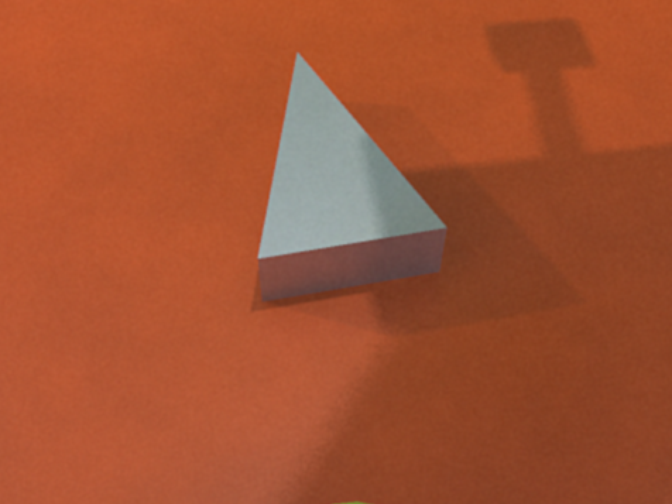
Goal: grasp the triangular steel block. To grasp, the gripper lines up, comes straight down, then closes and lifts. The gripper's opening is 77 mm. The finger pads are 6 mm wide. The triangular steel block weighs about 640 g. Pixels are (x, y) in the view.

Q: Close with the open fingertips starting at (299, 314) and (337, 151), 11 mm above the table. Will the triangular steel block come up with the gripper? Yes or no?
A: No
